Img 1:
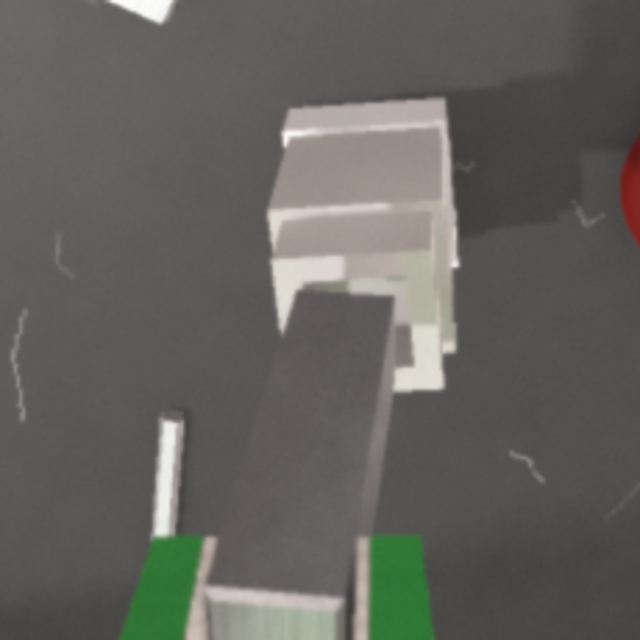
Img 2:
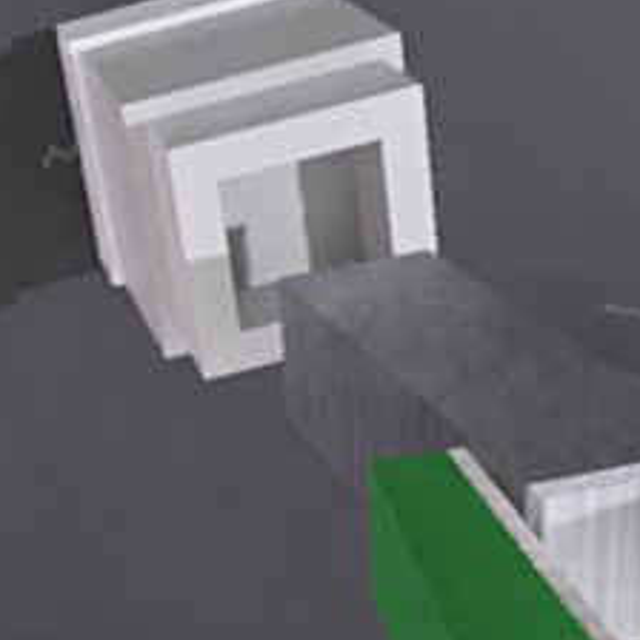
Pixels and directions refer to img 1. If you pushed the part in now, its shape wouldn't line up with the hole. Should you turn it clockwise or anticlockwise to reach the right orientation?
Turn it anticlockwise.
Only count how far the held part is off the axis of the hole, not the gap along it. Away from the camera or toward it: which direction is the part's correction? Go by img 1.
Away from the camera.
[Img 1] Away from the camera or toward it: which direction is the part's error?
Toward the camera.
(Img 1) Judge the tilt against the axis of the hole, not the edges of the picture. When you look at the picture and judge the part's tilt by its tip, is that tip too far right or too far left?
The tip is too far right.
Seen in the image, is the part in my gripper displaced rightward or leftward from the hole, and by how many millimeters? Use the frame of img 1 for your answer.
Leftward, 2 mm
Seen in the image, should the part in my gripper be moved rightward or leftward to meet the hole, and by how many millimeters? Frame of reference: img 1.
Rightward, 2 mm
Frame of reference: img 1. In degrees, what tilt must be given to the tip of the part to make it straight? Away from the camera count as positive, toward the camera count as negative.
+3°
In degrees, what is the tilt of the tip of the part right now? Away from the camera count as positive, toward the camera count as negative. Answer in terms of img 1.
-3°
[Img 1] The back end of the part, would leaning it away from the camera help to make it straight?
No
